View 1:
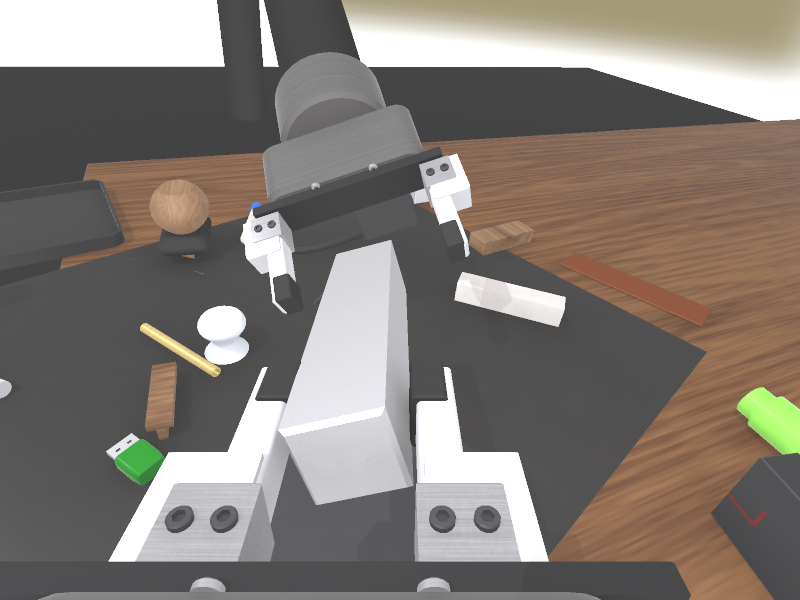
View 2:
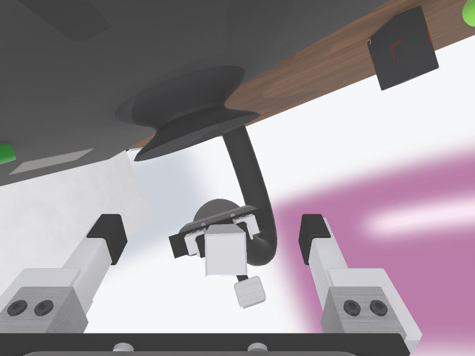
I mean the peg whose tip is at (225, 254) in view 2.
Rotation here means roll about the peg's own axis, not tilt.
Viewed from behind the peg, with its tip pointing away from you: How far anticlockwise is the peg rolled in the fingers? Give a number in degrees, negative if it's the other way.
15

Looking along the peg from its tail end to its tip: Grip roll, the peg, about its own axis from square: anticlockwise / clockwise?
Anticlockwise
